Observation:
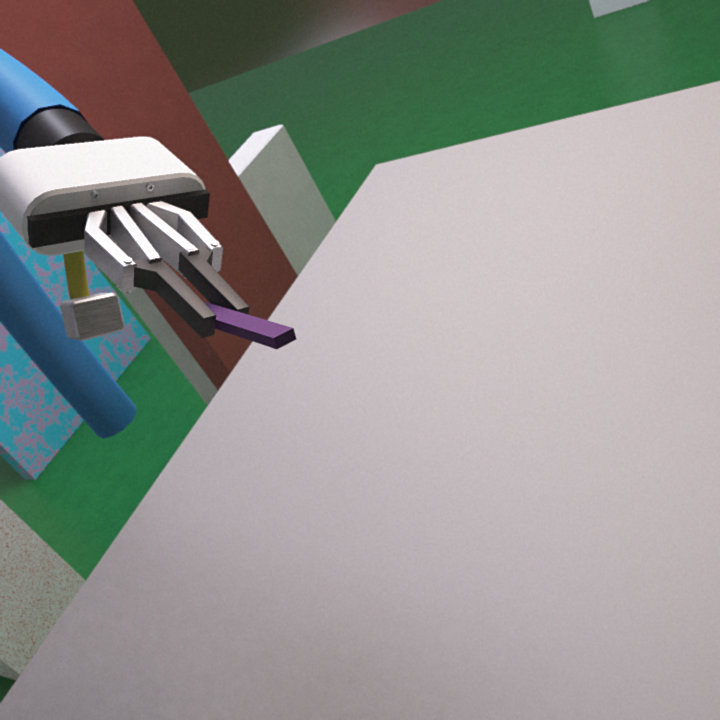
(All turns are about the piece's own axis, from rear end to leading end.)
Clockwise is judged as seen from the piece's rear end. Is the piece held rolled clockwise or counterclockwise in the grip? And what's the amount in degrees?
10° clockwise
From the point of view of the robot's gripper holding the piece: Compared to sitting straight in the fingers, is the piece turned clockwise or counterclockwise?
clockwise
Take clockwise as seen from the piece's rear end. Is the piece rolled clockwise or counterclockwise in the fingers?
clockwise
